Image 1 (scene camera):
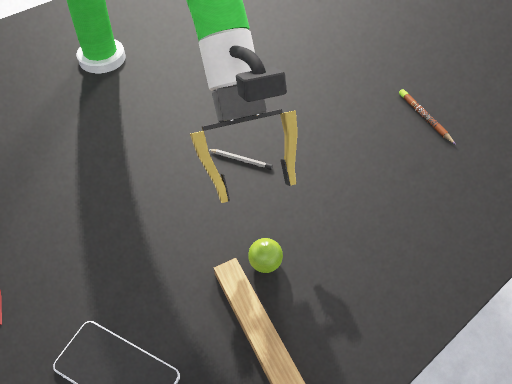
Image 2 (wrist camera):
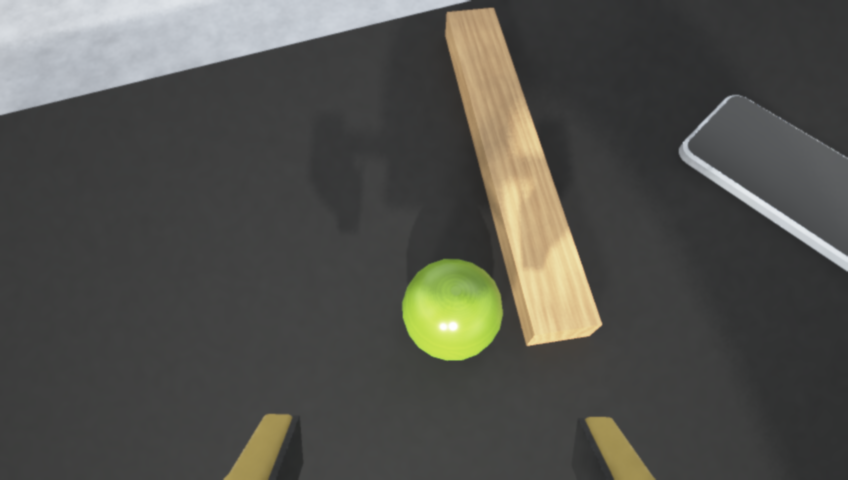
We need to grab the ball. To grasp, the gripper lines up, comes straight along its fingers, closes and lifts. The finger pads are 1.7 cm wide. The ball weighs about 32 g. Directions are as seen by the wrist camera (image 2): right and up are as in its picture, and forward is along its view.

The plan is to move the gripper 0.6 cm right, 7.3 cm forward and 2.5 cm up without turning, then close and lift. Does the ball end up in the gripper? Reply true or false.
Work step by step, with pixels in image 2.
Open fingertips: (356, 316) and (535, 318)
Their height above the table: 2.9 cm
Way in: clear.
The fingers overlap it by 1.5 cm from their tips.
Width at the pads: 4.2 cm
Once gripped, the pads press on it about 25° from head-on.
Weight: about 32 g
Center of mass: (452, 308)
The pads can hold that.
Answer: true

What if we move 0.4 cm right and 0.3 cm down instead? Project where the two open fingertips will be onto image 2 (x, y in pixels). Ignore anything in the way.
(315, 449) and (586, 451)

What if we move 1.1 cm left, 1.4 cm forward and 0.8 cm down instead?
(280, 443) and (527, 445)

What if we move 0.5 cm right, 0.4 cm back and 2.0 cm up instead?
(315, 373) and (595, 376)

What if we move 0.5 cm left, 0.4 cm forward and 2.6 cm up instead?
(288, 349) and (552, 352)
